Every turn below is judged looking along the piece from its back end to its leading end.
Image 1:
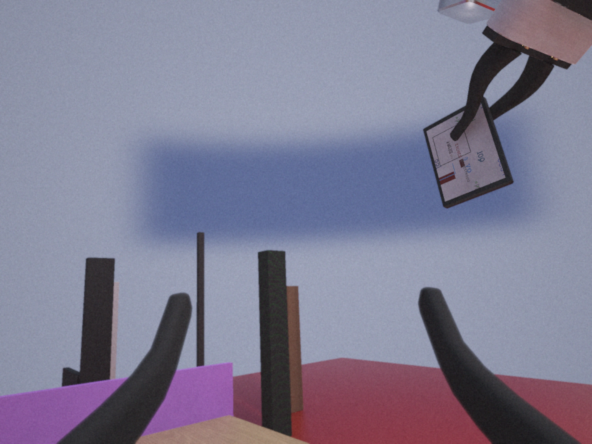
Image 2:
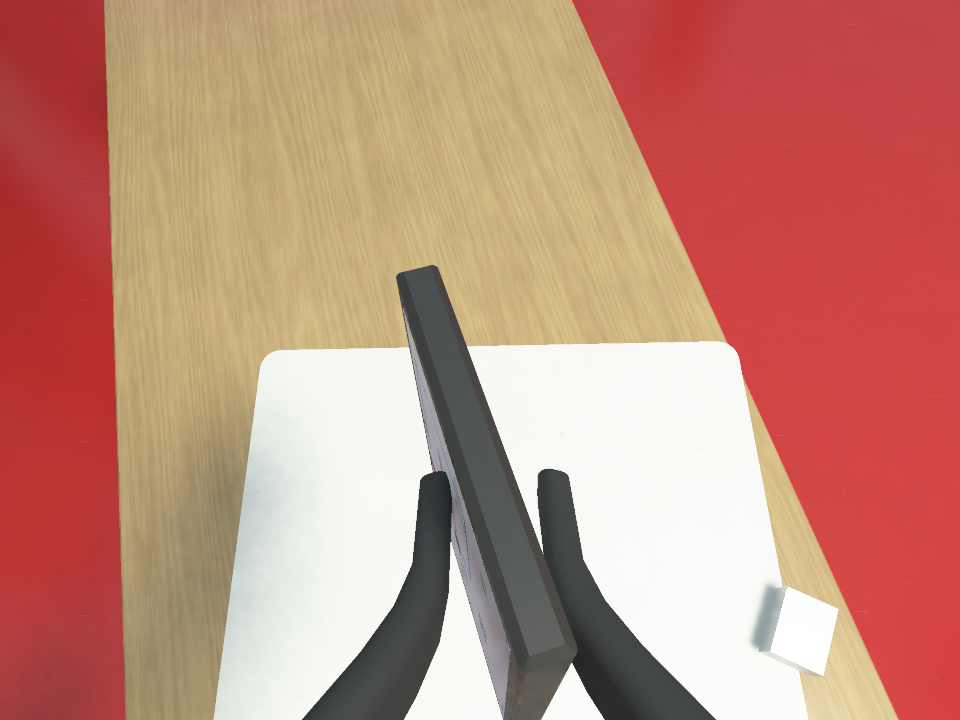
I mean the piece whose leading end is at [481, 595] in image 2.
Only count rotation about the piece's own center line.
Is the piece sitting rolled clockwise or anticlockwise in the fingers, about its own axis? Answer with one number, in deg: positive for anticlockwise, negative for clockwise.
16
